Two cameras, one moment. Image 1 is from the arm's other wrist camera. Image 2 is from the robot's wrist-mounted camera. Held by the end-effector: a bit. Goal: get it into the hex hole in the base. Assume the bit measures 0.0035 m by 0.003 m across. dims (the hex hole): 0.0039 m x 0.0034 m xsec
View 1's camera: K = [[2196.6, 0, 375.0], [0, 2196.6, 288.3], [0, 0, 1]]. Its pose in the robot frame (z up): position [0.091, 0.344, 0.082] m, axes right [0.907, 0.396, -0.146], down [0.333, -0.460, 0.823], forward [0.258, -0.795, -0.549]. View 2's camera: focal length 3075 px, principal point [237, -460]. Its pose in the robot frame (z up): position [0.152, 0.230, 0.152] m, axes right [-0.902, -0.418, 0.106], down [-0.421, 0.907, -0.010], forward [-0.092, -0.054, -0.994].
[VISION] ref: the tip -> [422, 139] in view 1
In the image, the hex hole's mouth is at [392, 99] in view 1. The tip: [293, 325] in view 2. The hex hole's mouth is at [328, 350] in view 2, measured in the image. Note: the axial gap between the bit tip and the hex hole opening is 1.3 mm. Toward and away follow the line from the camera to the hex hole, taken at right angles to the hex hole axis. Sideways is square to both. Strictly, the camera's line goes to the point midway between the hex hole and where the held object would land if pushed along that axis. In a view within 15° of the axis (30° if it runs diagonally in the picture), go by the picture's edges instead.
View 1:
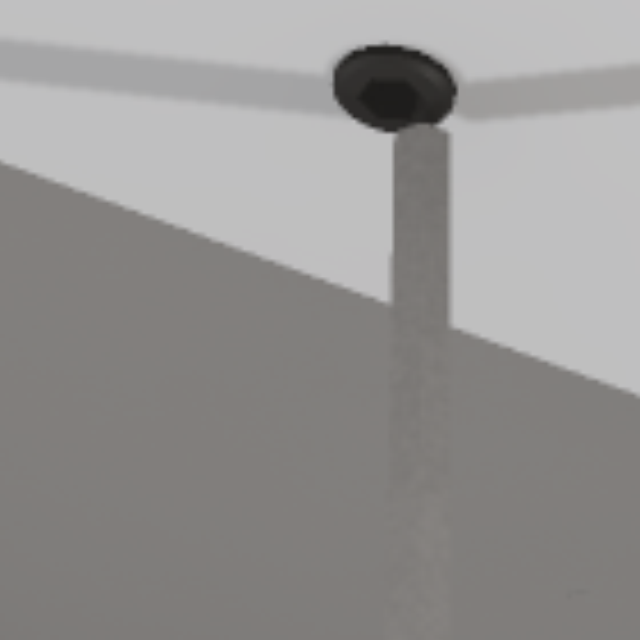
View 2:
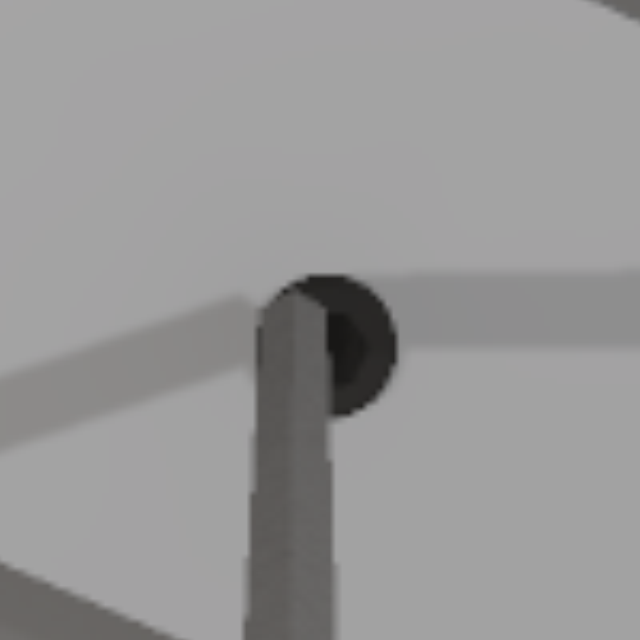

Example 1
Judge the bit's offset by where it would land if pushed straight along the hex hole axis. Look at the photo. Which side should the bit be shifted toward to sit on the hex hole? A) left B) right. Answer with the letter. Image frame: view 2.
B

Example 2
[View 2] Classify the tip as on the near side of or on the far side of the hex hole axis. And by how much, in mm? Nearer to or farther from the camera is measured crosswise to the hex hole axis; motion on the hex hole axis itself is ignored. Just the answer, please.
2.2 mm to the near side

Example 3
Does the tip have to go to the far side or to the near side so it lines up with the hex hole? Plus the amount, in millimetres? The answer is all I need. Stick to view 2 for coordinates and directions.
2.2 mm to the far side

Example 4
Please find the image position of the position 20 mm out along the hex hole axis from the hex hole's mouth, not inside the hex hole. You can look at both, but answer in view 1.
[334, 416]

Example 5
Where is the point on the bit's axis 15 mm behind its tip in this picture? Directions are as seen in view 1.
[420, 372]

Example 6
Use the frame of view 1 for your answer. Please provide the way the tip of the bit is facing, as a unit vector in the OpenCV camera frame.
[0.02, -0.82, 0.57]

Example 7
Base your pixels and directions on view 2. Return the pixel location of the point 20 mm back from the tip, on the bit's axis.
[292, 459]

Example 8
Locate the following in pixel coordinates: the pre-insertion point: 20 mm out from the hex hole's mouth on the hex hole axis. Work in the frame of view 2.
[395, 475]

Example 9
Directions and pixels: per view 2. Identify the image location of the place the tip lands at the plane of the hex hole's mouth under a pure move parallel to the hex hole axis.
[289, 319]

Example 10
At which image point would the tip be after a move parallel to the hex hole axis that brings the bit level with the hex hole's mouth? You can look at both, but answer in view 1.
[425, 120]
